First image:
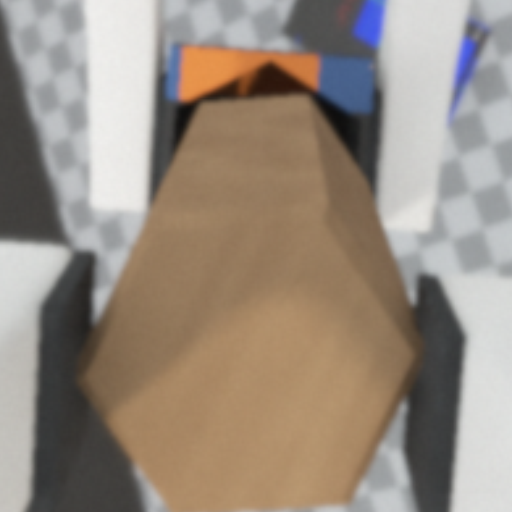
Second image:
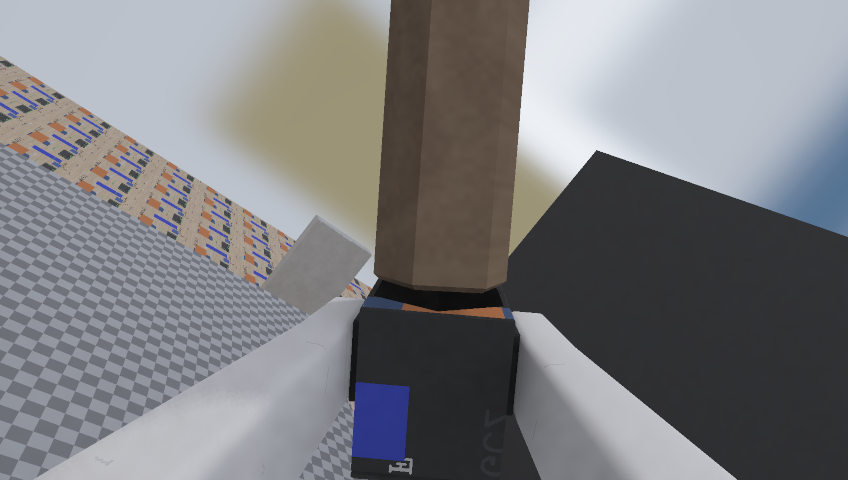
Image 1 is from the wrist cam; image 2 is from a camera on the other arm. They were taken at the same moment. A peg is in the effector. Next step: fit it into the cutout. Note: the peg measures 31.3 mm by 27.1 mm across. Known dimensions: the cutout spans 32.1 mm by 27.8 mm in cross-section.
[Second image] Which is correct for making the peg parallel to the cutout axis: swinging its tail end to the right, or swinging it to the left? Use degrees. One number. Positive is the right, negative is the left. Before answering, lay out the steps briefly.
Leading end at (440, 282)
50 mm back along its center line: (456, 63)
If it were straight, that would be at (457, 59)
The difference has a component of 1.0 px to the left
At about 4.5 px/mm, that's 1.0 / 4.5 = 0.2 mm
Its tail end leans asin(0.2 / 50) = 0° that way
So: 0
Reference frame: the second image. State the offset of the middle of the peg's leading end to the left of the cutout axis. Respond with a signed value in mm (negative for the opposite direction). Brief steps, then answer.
Leading end at (440, 282), cutout at (439, 291)
Gap along the axis ≈ 1.6 mm
Pushed straight in, it lands at (440, 288)
Its miss has a component of 0.6 px to the right
Scale that way ≈ 4.34 px/mm
Offset = 0.6 / 4.34 = 0.1 mm
So: -0.1
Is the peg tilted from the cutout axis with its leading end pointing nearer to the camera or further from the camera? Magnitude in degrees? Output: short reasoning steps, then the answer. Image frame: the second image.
If it were straight, the peg would be seen about 77° from end-on
It's seen about 81° from end-on
Its tail end leans 81 - 77 = 4° further from the camera, so its leading end points nearer to the camera
So: nearer, 4°
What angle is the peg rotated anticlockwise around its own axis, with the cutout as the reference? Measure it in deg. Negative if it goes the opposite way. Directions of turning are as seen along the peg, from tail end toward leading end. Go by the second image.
-22
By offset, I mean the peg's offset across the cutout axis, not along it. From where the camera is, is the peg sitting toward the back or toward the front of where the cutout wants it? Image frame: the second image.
back
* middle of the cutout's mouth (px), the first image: (264, 166)
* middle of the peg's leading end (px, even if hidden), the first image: (261, 188)
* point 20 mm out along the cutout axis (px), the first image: (262, 179)
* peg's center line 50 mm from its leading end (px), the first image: (256, 265)
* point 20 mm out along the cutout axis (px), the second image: (446, 204)
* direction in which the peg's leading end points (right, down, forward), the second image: [-0.07, 0.99, 0.08]
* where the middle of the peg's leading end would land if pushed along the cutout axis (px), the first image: (261, 187)
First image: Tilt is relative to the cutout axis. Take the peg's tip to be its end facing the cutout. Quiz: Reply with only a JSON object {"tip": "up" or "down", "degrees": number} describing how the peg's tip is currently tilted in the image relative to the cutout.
{"tip": "up", "degrees": 4}
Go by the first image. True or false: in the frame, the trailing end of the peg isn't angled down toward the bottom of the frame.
False
